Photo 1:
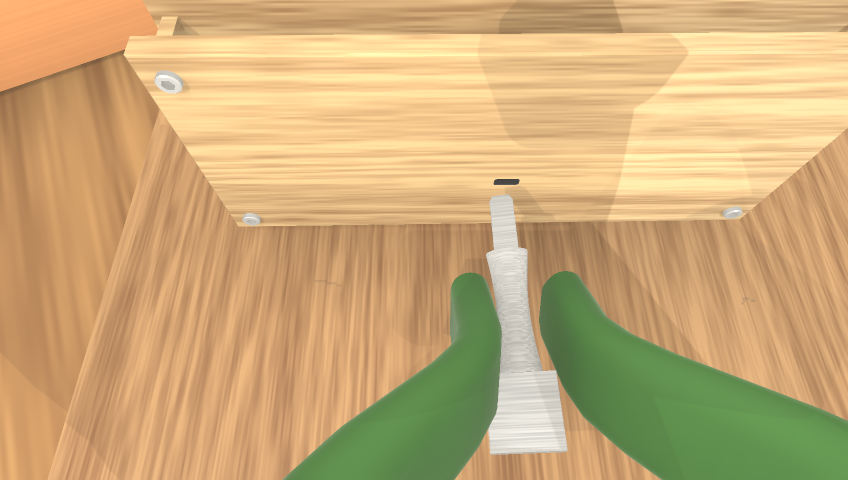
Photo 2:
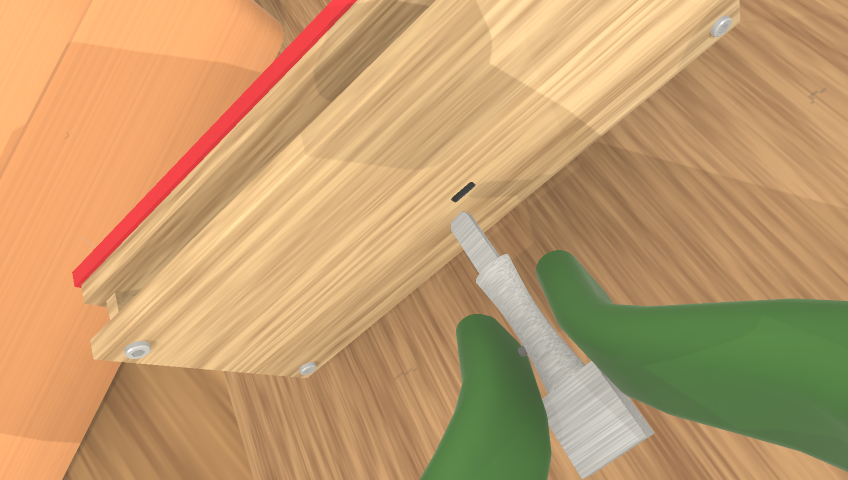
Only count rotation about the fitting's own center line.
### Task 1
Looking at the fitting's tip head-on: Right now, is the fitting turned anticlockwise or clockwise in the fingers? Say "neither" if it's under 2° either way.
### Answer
Clockwise

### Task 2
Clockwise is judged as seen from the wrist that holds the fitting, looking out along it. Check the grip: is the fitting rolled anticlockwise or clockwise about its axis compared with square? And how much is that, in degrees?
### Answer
12° anticlockwise

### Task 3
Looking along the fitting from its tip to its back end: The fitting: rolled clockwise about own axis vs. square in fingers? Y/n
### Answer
Yes

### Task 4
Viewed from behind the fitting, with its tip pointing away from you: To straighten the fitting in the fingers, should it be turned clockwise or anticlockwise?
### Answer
Clockwise
